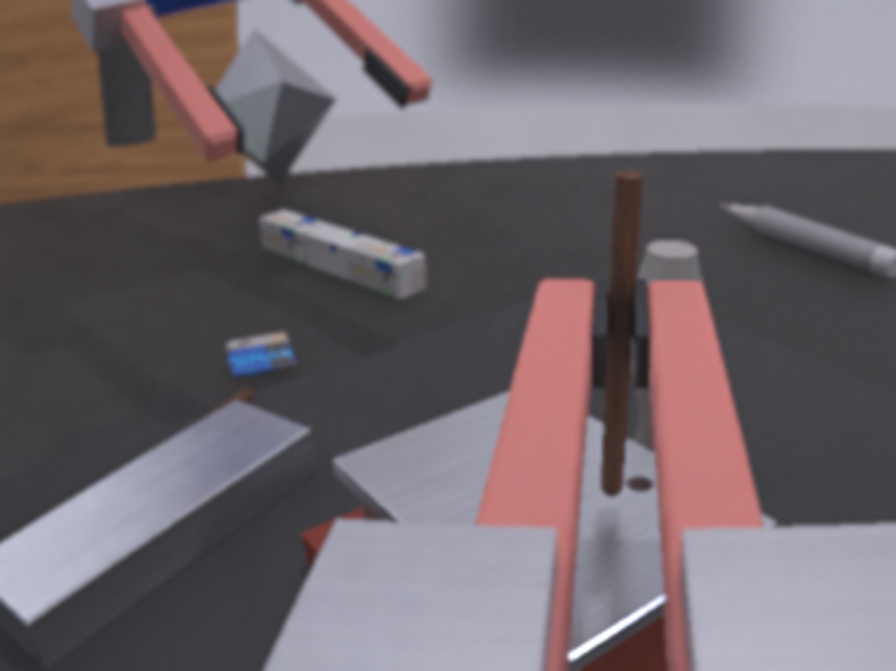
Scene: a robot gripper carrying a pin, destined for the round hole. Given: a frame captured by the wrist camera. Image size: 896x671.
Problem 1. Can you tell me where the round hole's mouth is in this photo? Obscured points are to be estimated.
[639, 483]

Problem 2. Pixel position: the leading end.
[611, 494]

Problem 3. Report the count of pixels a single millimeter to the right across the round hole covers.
4.9

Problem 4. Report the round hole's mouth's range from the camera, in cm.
18.1 cm

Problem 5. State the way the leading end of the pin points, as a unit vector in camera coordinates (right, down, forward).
[-0.05, 0.90, 0.44]

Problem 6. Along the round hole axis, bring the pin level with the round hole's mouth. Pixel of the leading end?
[610, 510]

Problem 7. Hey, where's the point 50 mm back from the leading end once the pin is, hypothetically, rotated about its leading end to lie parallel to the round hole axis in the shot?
[623, 250]

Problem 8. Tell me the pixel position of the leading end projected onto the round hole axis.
[640, 468]

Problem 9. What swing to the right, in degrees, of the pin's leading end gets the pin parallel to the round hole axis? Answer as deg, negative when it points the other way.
0

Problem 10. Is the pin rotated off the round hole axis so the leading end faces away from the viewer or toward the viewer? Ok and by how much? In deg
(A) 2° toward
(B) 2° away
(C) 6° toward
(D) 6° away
B

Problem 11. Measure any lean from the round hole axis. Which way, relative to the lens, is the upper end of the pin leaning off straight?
Toward the lens

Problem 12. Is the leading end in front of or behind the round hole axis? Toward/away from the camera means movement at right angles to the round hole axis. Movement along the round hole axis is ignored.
In front
